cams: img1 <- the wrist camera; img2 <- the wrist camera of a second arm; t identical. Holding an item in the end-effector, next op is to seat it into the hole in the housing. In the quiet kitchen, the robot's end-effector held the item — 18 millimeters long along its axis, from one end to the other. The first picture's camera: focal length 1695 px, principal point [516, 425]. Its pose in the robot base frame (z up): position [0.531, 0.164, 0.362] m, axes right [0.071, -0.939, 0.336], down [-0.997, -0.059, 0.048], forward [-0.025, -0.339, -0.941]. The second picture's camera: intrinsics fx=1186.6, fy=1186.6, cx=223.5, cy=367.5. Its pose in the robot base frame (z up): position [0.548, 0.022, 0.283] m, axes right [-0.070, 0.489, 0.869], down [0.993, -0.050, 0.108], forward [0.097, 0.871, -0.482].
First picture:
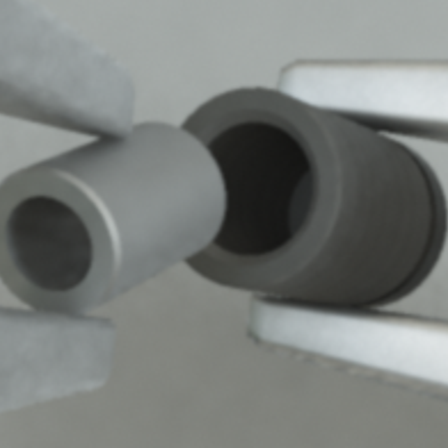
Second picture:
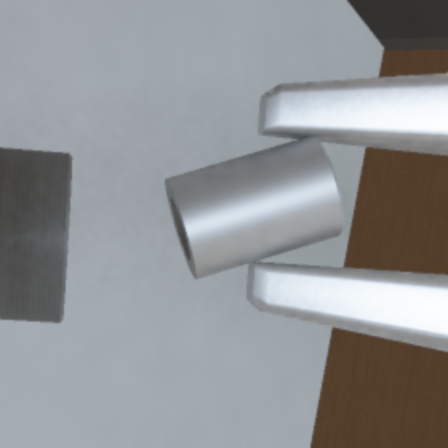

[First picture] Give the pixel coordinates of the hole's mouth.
[246, 187]

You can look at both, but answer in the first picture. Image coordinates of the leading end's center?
[162, 190]

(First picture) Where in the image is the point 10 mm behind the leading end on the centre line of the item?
[104, 218]

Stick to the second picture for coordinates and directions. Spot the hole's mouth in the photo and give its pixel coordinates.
[67, 238]

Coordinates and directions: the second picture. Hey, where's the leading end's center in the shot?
[180, 229]

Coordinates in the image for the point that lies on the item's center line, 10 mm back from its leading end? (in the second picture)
[260, 205]

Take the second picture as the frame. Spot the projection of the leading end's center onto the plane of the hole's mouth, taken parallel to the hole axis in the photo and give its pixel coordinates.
[68, 221]

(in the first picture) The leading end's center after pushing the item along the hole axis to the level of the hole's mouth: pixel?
[231, 208]

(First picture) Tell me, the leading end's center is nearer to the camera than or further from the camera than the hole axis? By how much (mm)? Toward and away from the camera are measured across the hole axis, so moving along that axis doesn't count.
Further, 1.1 mm

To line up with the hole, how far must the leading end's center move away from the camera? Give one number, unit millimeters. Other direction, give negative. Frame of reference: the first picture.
-1.1

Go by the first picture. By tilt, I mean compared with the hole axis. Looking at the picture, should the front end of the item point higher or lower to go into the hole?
lower

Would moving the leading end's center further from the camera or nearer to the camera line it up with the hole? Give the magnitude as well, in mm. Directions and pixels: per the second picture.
Nearer, 1.5 mm

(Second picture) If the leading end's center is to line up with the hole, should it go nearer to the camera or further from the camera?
Nearer
